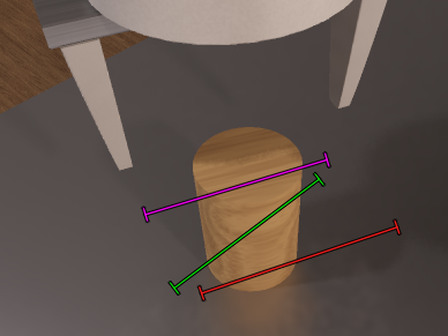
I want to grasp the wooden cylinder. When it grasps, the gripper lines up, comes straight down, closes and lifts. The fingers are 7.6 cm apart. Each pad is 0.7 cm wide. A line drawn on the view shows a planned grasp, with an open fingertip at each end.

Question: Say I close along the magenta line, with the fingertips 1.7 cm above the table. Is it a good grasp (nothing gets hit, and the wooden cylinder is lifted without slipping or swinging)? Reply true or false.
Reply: false
